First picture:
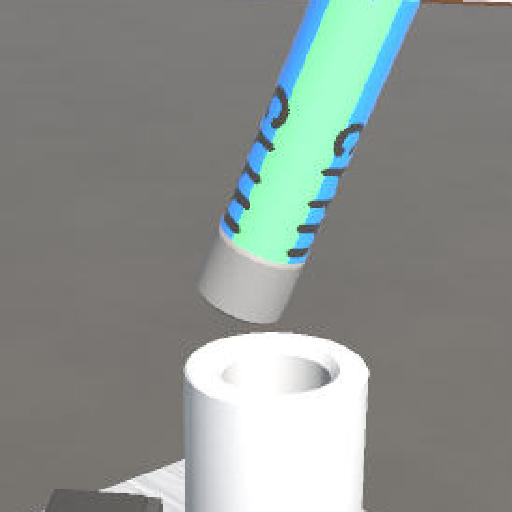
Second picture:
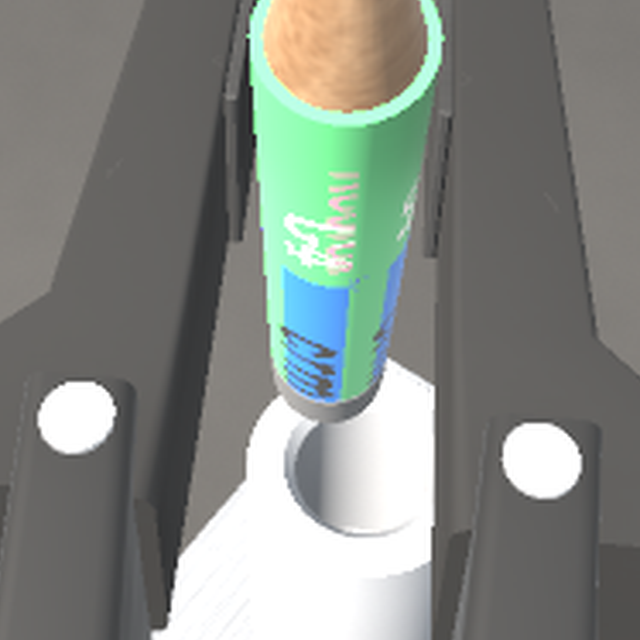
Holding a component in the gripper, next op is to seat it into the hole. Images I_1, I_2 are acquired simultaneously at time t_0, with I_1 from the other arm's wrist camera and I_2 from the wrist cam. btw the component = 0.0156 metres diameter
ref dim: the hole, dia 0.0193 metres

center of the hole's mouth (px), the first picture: (276, 367)
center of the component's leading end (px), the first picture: (237, 302)
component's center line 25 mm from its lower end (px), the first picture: (291, 174)
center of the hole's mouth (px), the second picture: (362, 463)
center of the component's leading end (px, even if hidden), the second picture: (328, 367)
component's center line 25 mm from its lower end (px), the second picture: (331, 313)
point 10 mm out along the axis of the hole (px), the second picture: (365, 421)
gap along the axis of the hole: 13.6 mm
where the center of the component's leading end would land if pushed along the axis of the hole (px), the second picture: (325, 425)
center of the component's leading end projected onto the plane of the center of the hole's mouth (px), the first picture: (236, 375)
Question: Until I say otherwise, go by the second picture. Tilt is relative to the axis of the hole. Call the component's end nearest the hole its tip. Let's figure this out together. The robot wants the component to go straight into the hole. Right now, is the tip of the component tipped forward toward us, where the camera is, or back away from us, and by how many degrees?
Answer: Back away from us, 21 degrees.
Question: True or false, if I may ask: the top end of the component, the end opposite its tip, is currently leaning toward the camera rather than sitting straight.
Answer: True
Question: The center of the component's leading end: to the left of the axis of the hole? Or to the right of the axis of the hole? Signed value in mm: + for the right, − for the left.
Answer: -5.5
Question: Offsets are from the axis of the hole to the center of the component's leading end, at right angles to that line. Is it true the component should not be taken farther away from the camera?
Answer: Yes
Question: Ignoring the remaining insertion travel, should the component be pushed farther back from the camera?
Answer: No.
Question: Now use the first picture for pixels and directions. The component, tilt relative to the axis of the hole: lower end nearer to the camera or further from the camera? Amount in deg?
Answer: further, 6°
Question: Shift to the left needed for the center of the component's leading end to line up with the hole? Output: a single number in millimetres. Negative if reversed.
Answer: -7.0
